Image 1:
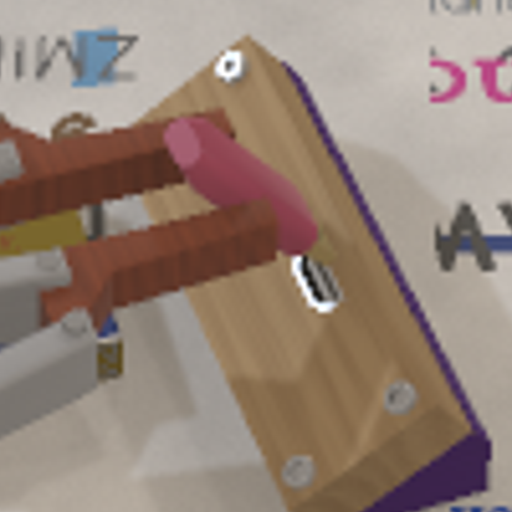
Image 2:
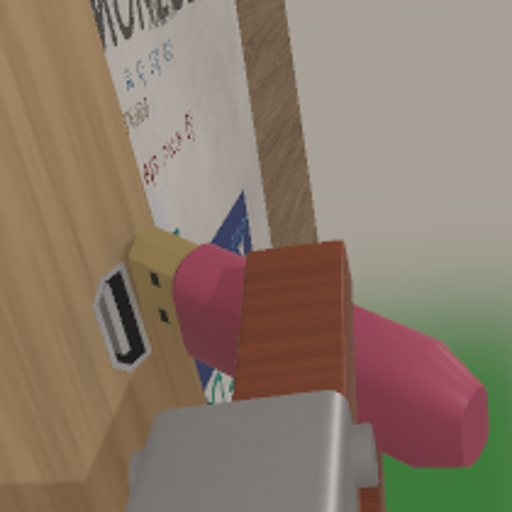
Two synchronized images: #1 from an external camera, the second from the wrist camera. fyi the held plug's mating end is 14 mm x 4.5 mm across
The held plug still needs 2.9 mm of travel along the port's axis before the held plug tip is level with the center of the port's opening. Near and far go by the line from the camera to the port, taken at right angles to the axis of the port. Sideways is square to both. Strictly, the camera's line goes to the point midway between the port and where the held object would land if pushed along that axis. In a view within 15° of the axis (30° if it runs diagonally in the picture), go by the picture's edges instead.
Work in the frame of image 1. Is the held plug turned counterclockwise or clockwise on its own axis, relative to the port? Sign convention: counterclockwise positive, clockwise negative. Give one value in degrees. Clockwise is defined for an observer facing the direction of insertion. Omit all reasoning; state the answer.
0
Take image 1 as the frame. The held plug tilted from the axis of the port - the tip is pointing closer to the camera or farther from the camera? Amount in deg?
farther, 4°
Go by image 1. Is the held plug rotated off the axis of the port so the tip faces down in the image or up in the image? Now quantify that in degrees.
up, 1°
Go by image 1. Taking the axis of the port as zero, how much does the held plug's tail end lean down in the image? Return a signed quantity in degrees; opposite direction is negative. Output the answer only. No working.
1
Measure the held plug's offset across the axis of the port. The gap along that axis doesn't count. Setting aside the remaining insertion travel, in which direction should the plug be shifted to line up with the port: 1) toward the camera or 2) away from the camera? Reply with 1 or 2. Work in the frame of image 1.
1
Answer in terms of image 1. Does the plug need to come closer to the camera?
Yes.
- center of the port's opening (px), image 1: x=316, y=277
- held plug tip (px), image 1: x=314, y=237
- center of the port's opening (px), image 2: x=120, y=322
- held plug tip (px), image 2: x=146, y=275
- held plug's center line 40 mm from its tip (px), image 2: x=410, y=397
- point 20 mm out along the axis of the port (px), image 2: x=236, y=373
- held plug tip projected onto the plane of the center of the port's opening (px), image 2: x=131, y=269
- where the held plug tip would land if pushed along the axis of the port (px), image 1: x=322, y=243
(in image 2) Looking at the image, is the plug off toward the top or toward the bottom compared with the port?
It's off toward the top of the image.
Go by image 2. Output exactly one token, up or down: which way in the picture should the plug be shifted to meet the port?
down
